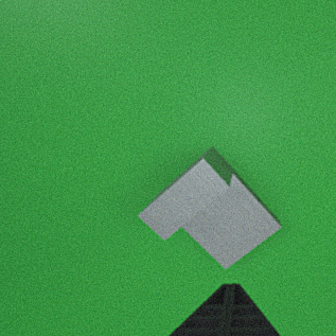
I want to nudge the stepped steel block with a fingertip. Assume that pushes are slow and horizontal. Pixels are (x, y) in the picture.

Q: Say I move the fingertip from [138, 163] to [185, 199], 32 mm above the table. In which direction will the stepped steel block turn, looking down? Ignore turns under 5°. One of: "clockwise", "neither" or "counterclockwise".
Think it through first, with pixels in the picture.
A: In the picture, it goes mostly right.
The center of mass is at [207, 203]. Projected to the push's height, it's at [203, 212].
The push's line passes through the center of mass.
Pushing right, through the center of mass, slides it with almost no turn.
Answer: neither
